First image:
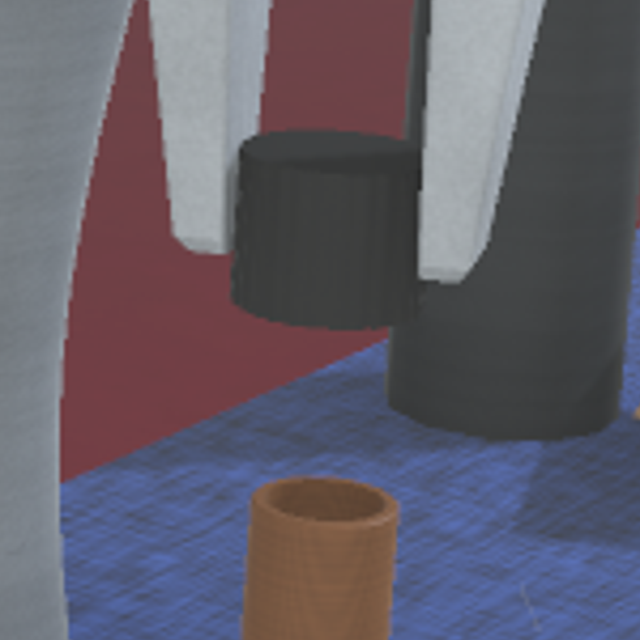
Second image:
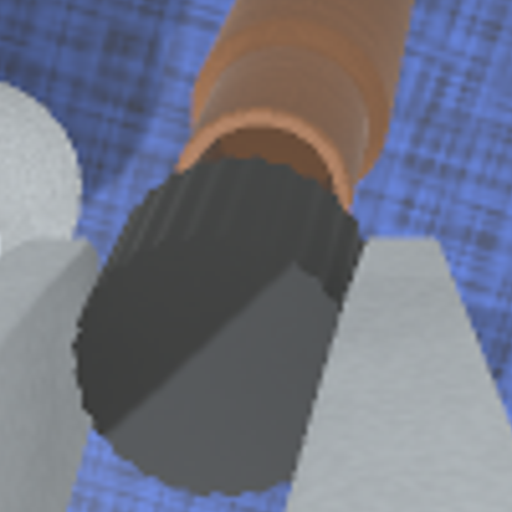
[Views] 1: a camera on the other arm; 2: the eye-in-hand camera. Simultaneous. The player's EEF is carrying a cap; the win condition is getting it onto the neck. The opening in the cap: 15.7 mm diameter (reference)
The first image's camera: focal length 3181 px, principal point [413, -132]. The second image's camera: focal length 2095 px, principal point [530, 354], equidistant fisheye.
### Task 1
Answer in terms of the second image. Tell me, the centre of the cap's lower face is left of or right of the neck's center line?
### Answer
right
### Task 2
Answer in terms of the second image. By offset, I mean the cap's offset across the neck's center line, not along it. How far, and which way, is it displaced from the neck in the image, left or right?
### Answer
0.7 mm right
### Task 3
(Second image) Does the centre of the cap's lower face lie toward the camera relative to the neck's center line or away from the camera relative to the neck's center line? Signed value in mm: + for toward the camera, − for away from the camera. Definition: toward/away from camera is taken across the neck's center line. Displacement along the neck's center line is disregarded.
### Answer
1.3
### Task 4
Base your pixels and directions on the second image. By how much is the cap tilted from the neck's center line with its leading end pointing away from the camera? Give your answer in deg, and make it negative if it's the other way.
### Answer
0
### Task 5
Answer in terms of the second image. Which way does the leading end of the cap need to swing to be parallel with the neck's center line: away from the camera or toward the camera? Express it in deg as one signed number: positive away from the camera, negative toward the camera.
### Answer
0
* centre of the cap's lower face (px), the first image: [327, 302]
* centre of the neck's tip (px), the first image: [325, 500]
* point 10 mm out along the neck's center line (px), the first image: [332, 403]
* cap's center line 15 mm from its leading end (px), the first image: [338, 154]
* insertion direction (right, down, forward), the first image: [-0.08, 0.99, 0.14]
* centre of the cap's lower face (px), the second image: [243, 280]
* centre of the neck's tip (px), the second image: [262, 195]
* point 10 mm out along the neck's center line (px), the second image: [246, 240]
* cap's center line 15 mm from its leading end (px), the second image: [215, 368]
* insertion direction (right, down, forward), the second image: [0.00, -0.42, 0.91]
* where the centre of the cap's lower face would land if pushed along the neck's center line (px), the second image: [274, 183]
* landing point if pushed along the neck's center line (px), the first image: [312, 501]
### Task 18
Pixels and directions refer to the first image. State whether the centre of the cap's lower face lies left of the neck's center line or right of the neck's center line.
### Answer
left
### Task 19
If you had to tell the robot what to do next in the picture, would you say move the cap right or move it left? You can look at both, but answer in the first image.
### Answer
I'd say move it right.
